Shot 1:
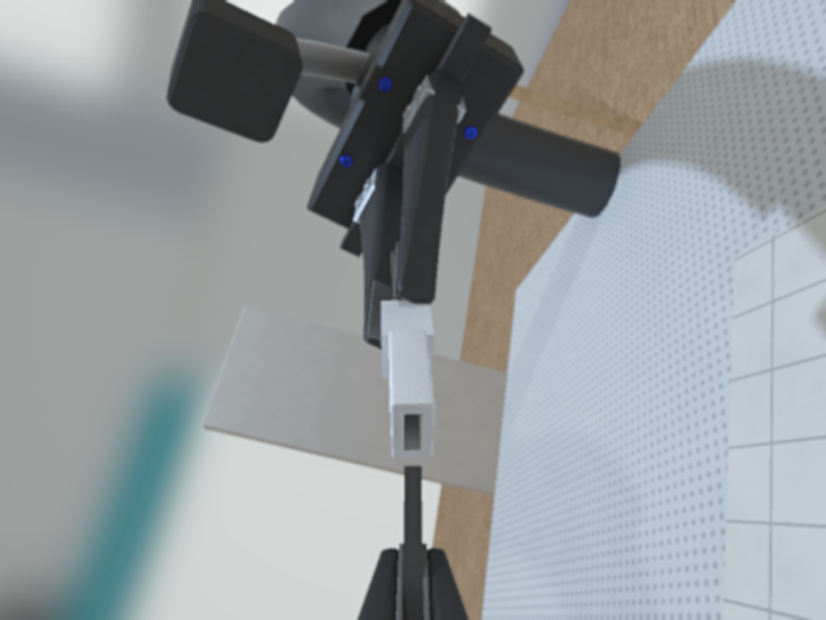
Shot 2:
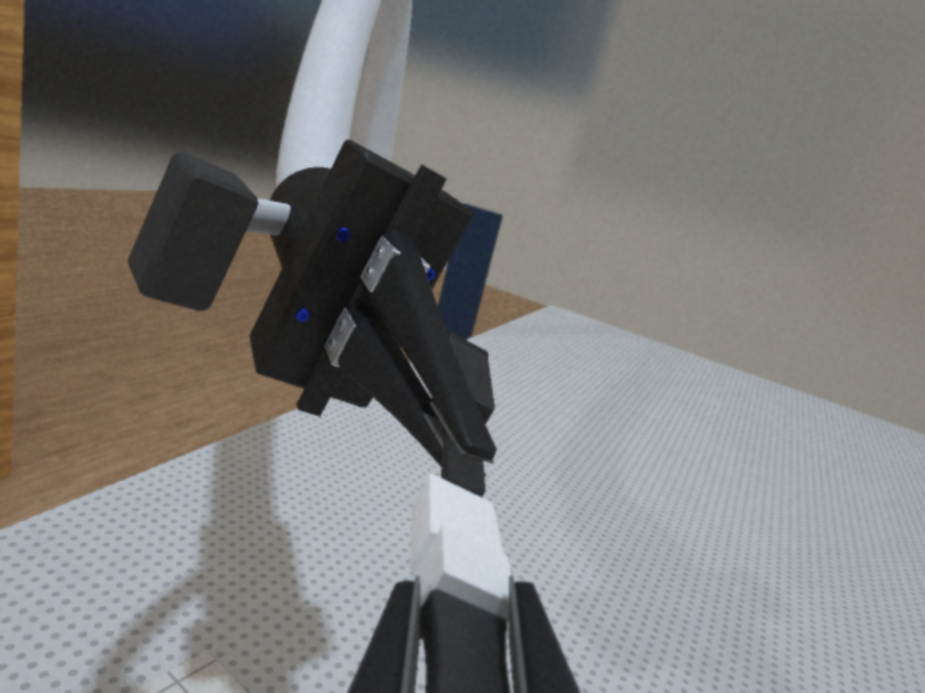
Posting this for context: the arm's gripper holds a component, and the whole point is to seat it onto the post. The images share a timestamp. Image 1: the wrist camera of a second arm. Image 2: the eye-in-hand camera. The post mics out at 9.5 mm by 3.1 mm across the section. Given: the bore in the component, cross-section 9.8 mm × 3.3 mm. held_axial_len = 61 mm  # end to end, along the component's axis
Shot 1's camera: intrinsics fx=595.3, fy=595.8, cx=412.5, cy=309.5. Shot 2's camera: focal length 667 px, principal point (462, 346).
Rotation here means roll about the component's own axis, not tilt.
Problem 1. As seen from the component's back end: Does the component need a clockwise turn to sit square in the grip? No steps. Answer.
no
